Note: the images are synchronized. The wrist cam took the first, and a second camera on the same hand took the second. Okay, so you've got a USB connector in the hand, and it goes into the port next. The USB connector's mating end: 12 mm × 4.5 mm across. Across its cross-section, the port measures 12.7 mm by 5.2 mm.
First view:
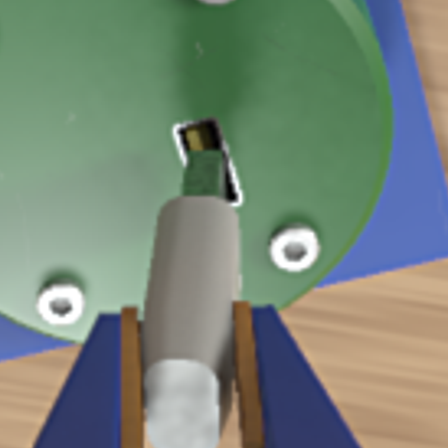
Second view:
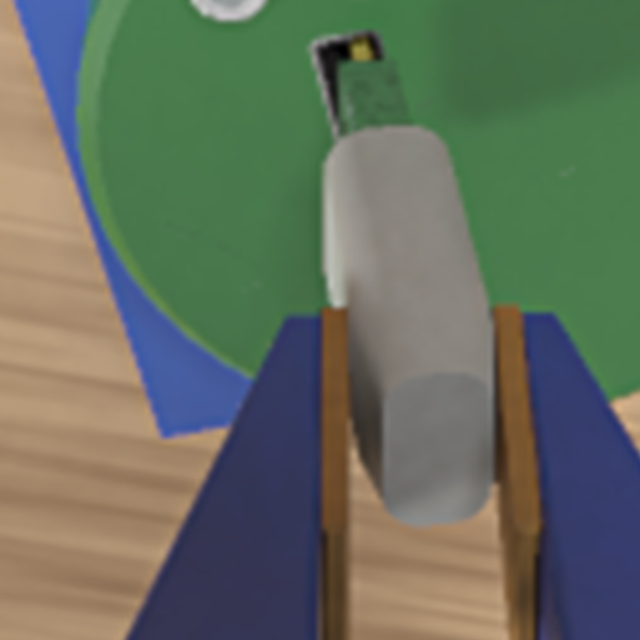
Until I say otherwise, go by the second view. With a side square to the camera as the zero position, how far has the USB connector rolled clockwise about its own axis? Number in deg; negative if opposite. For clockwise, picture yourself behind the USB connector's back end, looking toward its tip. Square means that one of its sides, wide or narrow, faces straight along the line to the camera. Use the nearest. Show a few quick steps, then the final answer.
Across its tip, its midline runs from (339, 124) to (395, 120)
Square to the camera, that would run from (340, 128) to (394, 116)
So it's rolled about 10° clockwise
Answer: +10
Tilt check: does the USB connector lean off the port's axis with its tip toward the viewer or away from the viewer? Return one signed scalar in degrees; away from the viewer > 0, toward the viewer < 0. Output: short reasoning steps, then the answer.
If it were straight, the USB connector would be seen about 36° from end-on
It's seen about 34° from end-on
Its back end leans 36 - 34 = 2° toward the viewer, so its tip points away from the viewer
Answer: +2
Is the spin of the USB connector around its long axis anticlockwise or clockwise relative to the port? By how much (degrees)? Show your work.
Across its tip, its midline runs from (339, 124) to (395, 120)
Matched to the port, that would run from (340, 129) to (394, 115)
So it's rolled about 13° clockwise
Answer: Clockwise, 13 deg
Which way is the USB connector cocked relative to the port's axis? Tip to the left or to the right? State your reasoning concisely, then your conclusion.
Tip at (367, 122)
30 mm back along its center line: (419, 366)
If it were straight, that would be at (376, 381)
The difference has a component of 43.9 px to the right
At about 14.33 px/mm, that's 43.9 / 14.33 = 3.1 mm
Its back end leans asin(3.1 / 30) = 6° that way, so its tip points to the left
Answer: Left
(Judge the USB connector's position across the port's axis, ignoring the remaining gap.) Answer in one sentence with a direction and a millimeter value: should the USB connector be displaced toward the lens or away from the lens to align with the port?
It should be displaced 0.9 mm away from the lens.
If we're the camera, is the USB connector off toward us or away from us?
toward us
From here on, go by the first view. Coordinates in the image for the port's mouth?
(208, 165)
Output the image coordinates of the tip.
(206, 190)
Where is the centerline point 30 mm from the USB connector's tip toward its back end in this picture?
(188, 353)
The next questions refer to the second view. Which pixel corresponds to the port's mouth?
(361, 100)
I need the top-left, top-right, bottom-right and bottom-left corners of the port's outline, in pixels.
(313, 44), (375, 31), (408, 156), (348, 168)
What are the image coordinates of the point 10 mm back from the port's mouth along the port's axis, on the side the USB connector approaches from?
(363, 176)
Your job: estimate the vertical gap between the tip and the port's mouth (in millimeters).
4.3 mm
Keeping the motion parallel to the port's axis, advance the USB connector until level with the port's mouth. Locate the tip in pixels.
(366, 91)
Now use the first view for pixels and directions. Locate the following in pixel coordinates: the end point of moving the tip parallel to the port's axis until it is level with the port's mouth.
(205, 171)
